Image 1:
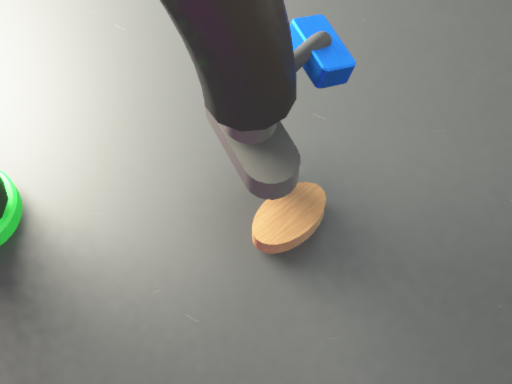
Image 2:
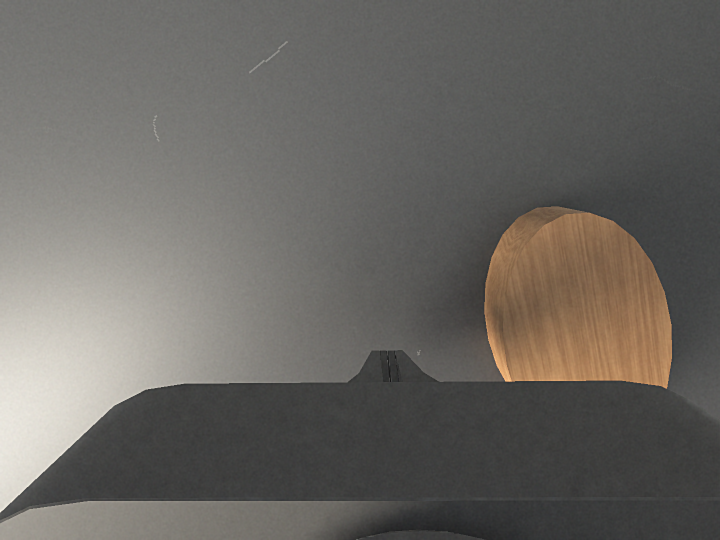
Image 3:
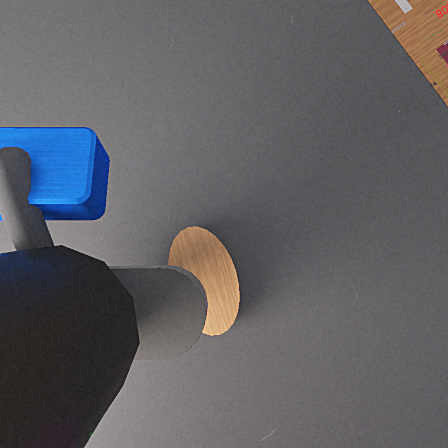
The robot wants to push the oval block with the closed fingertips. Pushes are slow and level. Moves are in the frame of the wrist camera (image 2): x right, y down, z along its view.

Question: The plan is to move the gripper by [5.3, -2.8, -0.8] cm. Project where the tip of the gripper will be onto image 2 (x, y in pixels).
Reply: [567, 283]

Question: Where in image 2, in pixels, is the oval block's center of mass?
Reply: [571, 332]

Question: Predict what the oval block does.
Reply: It slides, and turns clockwise by about 30° (seen from above).
